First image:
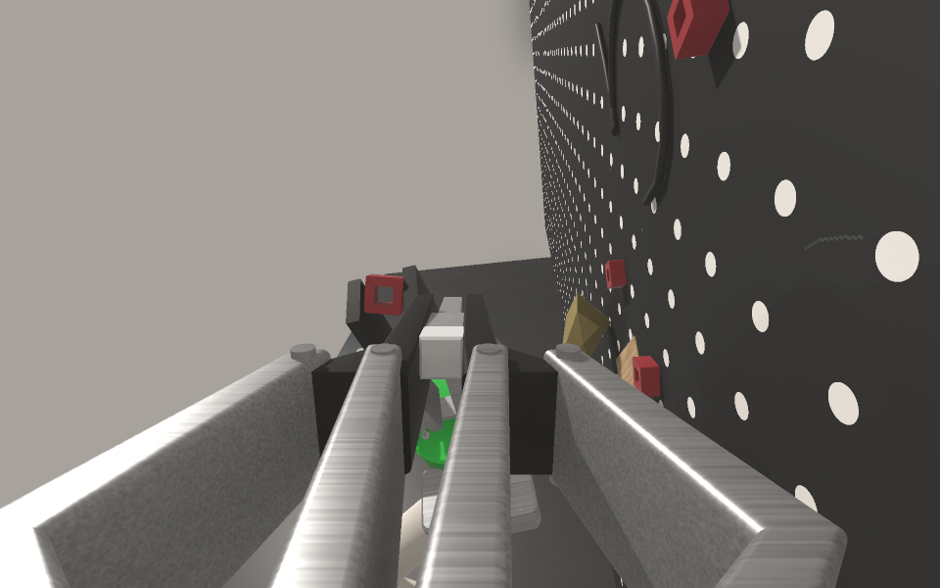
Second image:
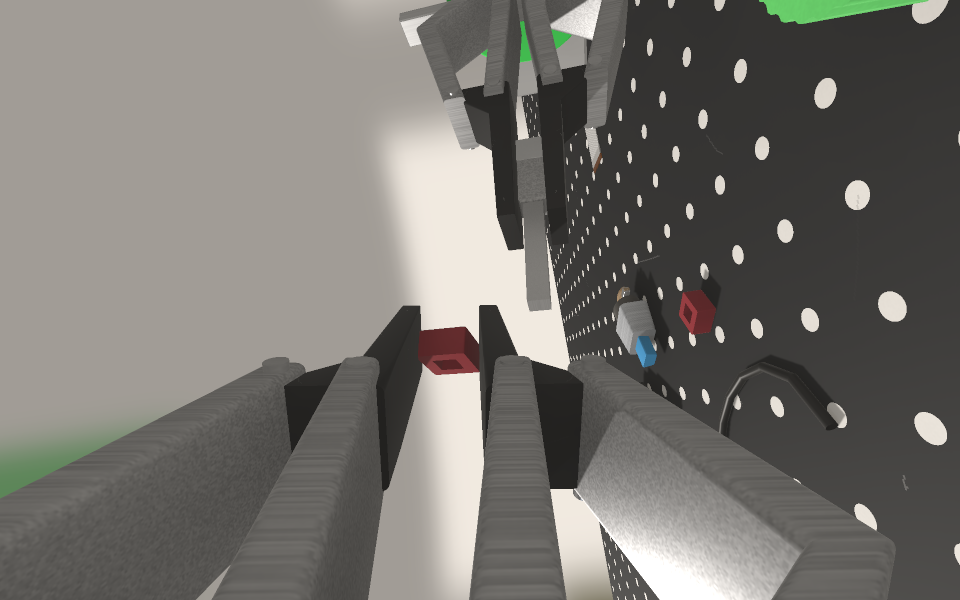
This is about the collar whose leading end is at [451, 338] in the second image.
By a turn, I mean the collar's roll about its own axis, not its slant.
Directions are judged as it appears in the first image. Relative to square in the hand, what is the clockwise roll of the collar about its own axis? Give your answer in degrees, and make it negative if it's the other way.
18.8

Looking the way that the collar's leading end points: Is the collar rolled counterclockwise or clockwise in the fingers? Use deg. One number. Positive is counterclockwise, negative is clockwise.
18.8

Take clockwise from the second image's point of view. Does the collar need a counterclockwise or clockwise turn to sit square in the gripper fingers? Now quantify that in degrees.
clockwise, 18.8°

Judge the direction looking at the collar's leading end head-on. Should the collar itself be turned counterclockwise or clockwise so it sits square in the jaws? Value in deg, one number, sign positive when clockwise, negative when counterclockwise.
-18.8
